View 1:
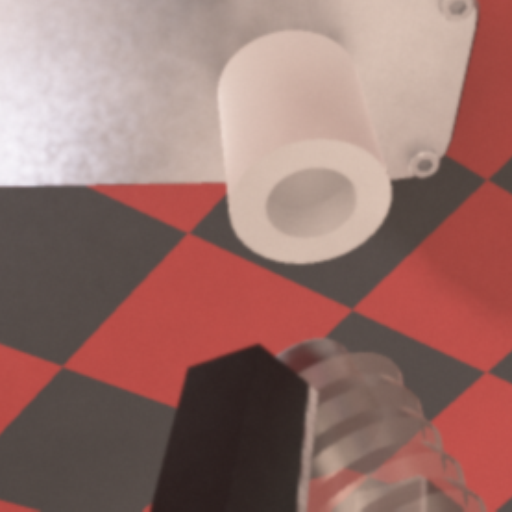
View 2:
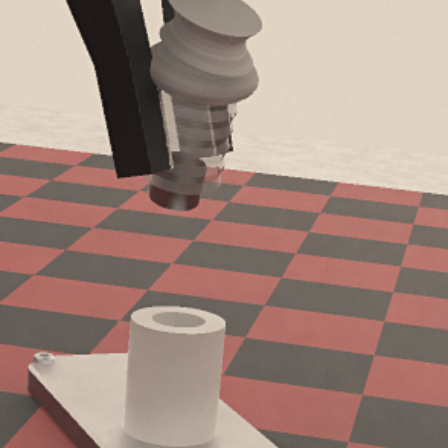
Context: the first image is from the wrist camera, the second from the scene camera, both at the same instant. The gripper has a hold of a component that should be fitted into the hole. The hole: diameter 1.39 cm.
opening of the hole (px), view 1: (311, 203)
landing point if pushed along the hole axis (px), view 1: (274, 214)
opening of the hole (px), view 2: (178, 319)

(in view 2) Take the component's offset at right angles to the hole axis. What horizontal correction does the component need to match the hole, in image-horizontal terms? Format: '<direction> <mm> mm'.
right 3.8 mm
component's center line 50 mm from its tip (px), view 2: (212, 16)

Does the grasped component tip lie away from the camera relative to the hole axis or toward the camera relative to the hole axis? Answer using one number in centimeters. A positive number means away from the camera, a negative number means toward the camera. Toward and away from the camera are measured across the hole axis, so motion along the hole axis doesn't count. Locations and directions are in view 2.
0.43

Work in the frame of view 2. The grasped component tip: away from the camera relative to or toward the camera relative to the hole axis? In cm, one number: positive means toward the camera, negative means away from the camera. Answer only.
-0.43
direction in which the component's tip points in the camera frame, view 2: [-0.19, 0.87, 0.46]
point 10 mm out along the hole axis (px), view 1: (321, 250)
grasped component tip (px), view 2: (173, 198)
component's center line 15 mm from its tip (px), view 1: (350, 471)

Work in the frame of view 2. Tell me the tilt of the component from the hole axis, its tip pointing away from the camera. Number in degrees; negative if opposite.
15

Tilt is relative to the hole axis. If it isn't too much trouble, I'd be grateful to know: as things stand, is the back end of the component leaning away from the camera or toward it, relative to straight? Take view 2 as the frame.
Toward
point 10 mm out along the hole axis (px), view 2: (181, 281)
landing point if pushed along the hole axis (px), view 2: (164, 313)

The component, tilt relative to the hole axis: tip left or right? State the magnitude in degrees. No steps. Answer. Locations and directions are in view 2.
left, 7°
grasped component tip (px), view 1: (299, 376)

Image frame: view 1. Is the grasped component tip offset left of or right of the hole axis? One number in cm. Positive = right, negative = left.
-0.57

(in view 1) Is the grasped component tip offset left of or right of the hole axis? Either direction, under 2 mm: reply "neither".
left
